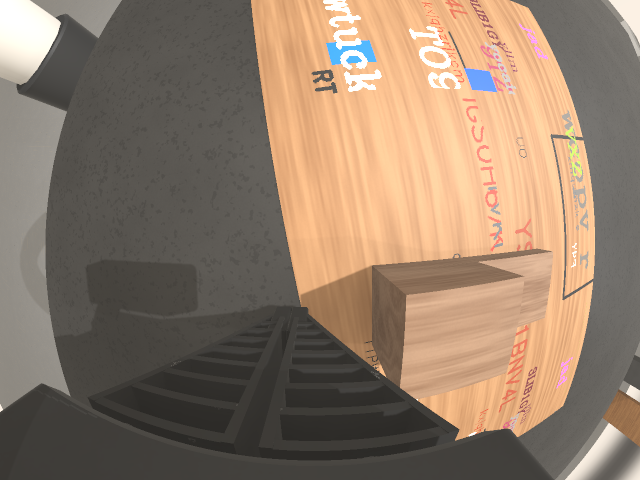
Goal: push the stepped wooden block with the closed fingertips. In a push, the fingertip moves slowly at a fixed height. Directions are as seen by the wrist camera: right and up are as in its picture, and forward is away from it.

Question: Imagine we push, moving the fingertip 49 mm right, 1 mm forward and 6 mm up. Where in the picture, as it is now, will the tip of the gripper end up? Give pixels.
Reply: [394, 312]

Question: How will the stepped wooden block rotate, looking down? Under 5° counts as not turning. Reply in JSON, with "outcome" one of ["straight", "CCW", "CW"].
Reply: {"outcome": "straight"}
